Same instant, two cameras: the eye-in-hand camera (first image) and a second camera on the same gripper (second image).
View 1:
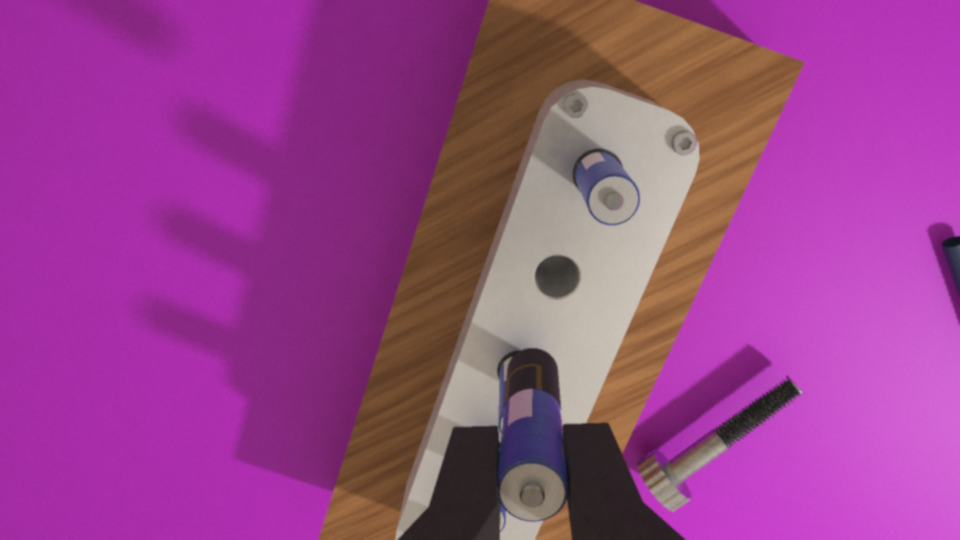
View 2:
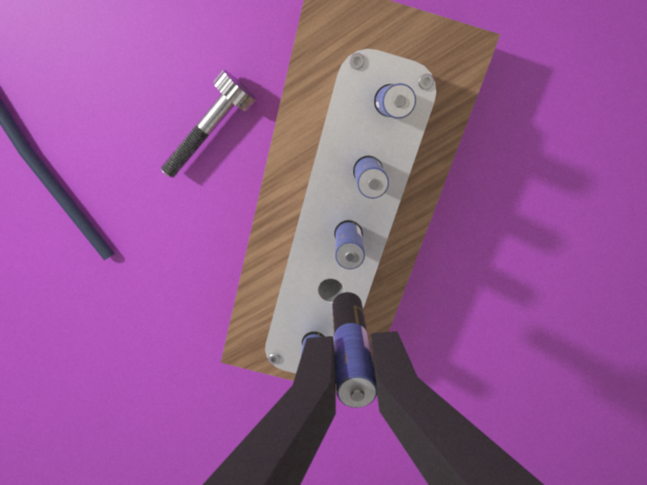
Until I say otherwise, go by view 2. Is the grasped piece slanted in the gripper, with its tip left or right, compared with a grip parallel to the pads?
left

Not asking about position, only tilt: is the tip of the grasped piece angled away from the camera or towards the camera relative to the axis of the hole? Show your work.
Tip at (347, 304)
30 mm back along its center line: (353, 358)
If it were straight, that would be at (349, 353)
The difference has a component of 5.1 px away from the camera
At about 3.01 px/mm, that's 5.1 / 3.01 = 1.7 mm
Its back end leans asin(1.7 / 30) = 3° that way, so its tip points towards the camera
=> towards

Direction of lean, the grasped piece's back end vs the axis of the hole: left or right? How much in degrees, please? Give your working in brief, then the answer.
Tip at (347, 304)
30 mm back along its center line: (353, 358)
If it were straight, that would be at (349, 353)
The difference has a component of 4.2 px right
At about 3.51 px/mm, that's 4.2 / 3.51 = 1.2 mm
Its back end leans asin(1.2 / 30) = 2° that way, so its tip points left
=> right, 2°

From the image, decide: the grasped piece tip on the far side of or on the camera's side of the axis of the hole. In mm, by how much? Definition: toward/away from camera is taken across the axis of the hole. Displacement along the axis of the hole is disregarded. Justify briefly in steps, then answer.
View 2: tip at (347, 304), hole at (330, 290)
View 1: tip at (532, 370), hole at (557, 277)
Let g be the gap along the axis, d the offset away from view 2's camera, and s the offset to the right in view 2
s ≈ 6.3 mm
In view 2 it looks 4.6 mm out along the axis: 0.43 g + 0.9 d - 0.04 s = 4.6
In view 1 it looks 17.9 mm out along the axis: 0.34 g - 0.91 d - 0.24 s = 17.9
Solving: g = 31.4 mm, d = -9.6 mm
=> camera's side, 9.6 mm

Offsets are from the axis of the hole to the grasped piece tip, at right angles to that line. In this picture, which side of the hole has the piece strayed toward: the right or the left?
It has strayed toward the right.
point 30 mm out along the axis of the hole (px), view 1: (566, 327)
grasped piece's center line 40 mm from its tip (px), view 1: (532, 477)
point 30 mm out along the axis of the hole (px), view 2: (329, 326)
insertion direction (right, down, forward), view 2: [0.03, -0.32, 0.95]
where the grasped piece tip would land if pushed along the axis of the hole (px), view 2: (345, 270)
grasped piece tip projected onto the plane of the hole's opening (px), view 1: (528, 312)

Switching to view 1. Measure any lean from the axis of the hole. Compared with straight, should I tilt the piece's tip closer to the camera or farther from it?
Closer to the camera.

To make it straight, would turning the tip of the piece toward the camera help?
Yes
